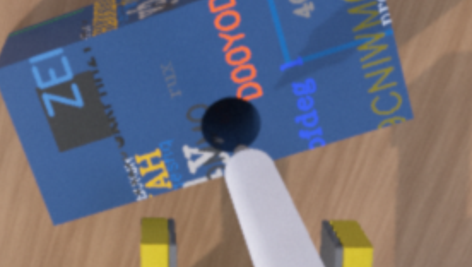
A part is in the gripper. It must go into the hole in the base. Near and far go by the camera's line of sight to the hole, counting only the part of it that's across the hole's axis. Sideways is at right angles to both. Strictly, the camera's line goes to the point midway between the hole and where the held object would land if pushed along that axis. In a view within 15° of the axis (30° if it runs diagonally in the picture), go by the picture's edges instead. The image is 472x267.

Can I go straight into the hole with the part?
Yes. It's lined up and straight, so slide it straight in.

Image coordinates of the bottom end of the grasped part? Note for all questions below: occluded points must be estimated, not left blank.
x=239, y=145

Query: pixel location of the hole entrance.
x=230, y=124

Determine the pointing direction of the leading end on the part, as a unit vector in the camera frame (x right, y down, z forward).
[0.08, -0.34, 0.94]

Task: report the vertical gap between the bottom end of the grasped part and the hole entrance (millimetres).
14.7 mm

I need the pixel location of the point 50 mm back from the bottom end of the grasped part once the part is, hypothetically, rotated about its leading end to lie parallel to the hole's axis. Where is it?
x=279, y=244

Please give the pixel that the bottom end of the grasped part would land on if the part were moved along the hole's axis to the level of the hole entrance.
x=230, y=124
